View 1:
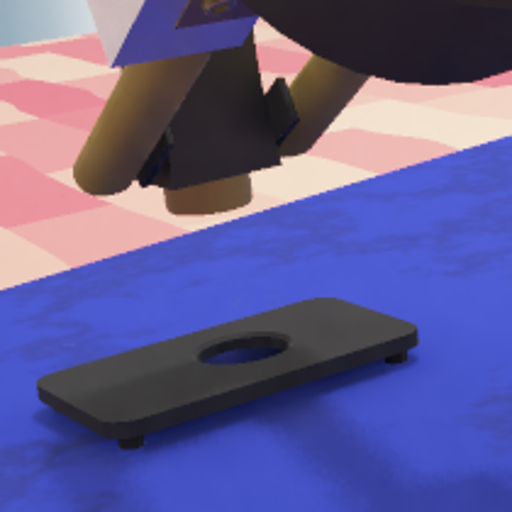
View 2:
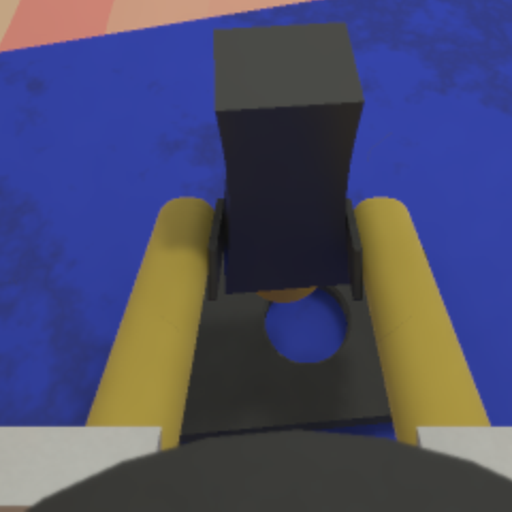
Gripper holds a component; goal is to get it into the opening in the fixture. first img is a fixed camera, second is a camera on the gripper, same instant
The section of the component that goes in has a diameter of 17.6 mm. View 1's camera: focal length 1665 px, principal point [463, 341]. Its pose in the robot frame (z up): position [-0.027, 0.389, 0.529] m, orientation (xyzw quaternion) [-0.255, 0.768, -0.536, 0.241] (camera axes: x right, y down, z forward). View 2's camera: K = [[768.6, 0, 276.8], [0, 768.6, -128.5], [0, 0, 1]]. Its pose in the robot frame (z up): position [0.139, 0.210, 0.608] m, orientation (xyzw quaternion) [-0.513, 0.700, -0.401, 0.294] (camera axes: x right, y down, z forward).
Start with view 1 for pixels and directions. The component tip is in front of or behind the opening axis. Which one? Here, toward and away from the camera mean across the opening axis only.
In front
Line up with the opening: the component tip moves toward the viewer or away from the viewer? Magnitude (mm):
9.4 mm away
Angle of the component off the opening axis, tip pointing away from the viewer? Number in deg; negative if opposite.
0
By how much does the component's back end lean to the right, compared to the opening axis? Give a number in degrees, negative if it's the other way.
0
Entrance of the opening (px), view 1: [242, 347]
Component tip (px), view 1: [210, 205]
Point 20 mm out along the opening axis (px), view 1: [229, 257]
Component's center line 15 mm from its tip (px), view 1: [199, 132]
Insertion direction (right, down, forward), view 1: [0.10, 0.95, 0.31]
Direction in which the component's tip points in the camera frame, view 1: [0.10, 0.95, 0.30]
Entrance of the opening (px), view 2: [306, 317]
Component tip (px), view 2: [283, 263]
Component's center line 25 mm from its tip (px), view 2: [283, 185]
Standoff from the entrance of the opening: 33.6 mm
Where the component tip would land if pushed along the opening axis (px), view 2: [282, 351]
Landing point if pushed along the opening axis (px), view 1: [233, 362]
